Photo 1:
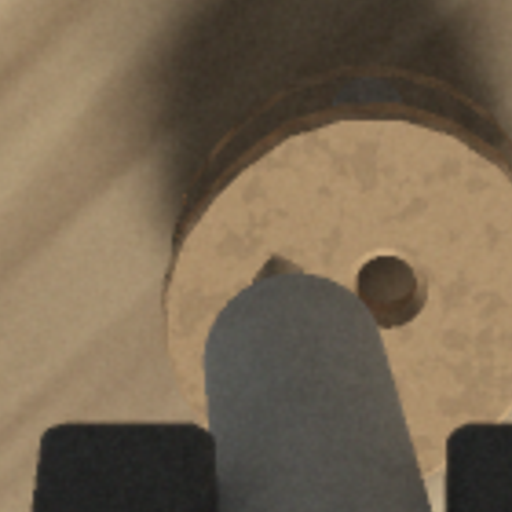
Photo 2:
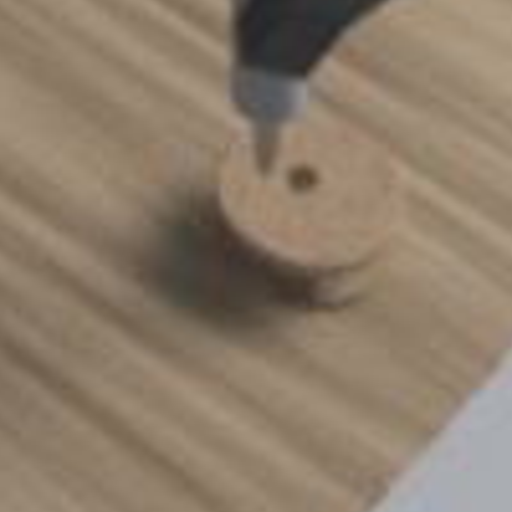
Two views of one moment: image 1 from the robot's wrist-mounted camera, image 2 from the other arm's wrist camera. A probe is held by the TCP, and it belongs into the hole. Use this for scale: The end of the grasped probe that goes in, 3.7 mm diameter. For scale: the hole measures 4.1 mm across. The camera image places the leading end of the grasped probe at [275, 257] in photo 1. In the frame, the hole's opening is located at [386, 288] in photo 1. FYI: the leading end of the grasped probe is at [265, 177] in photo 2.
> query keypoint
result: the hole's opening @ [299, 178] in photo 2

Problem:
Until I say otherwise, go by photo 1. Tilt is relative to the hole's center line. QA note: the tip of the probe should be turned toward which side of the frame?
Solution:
Right
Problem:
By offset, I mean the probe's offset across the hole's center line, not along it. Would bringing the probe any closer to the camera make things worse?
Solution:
Yes
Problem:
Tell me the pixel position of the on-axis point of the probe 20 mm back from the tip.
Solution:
[300, 395]
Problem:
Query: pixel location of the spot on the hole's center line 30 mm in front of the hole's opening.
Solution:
[403, 500]
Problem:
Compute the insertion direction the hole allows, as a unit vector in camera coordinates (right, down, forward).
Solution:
[0.02, -0.15, 0.99]
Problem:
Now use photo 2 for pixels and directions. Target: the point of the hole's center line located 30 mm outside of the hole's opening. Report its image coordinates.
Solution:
[311, 37]
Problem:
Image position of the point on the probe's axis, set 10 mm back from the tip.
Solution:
[267, 126]
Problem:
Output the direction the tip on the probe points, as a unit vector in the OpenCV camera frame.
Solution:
[-0.04, 0.59, 0.80]
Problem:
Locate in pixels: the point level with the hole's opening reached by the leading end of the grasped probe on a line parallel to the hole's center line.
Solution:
[262, 223]
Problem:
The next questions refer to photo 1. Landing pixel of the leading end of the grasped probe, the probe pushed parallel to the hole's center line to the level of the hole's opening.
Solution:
[278, 200]
